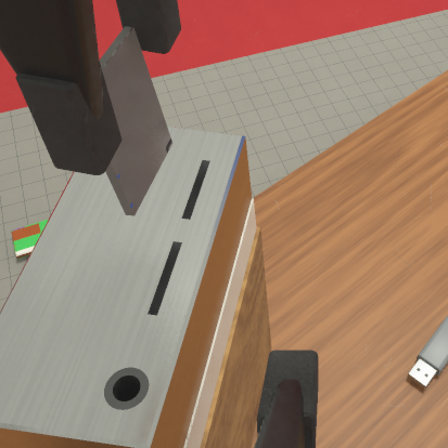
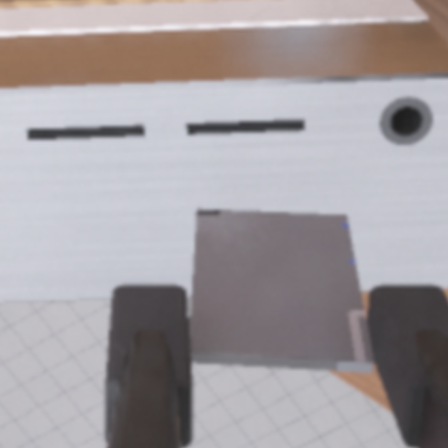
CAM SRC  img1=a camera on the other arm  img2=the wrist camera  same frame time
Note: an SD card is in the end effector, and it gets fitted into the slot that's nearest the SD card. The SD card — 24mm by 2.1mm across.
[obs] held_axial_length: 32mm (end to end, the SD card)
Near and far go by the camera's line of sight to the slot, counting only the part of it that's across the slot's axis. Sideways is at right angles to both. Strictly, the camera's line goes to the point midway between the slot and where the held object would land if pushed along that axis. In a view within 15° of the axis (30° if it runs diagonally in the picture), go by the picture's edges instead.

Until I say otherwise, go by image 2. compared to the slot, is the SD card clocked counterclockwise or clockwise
clockwise
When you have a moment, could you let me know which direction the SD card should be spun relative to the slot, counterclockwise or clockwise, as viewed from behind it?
Counterclockwise
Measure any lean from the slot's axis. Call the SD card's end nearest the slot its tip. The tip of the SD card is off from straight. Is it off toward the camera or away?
toward
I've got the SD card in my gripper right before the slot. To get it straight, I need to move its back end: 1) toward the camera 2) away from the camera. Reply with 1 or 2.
1
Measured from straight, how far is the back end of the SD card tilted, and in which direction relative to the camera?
6°, away from the camera
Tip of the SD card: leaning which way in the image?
Right
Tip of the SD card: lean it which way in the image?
Left
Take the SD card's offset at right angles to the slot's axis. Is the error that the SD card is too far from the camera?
No
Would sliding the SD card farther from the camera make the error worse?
No
